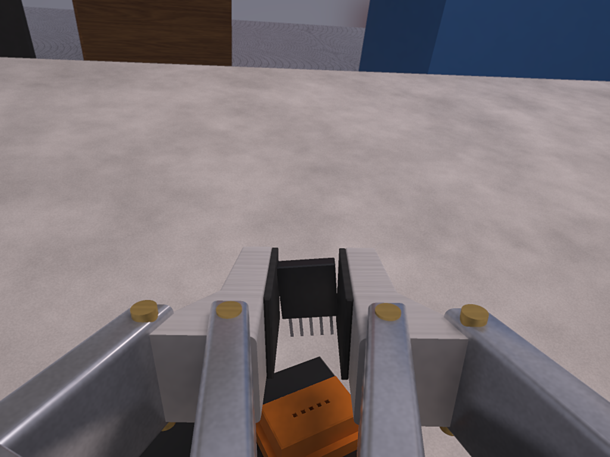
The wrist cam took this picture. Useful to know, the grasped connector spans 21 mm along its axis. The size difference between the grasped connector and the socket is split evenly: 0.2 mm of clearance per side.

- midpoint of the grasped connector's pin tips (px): (312, 334)
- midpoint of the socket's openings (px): (311, 408)
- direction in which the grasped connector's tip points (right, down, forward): [0.08, 0.92, 0.38]
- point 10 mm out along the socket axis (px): (311, 381)
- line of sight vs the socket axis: 41 deg
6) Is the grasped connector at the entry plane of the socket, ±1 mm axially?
no
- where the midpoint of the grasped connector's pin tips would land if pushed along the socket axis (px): (310, 408)
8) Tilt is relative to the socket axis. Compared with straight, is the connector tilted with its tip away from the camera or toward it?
It's tilted with its tip toward the camera.
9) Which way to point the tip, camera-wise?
Away from the camera.
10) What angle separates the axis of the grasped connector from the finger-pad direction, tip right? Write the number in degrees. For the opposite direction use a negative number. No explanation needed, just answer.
5
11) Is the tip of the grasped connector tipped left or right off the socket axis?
right
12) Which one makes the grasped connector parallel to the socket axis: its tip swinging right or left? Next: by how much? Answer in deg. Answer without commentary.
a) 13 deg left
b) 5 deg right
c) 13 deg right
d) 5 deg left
d
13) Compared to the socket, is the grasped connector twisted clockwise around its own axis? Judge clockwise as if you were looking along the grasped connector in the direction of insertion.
yes
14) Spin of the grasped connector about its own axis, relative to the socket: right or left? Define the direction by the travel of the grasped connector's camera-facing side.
left
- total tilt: 5 deg
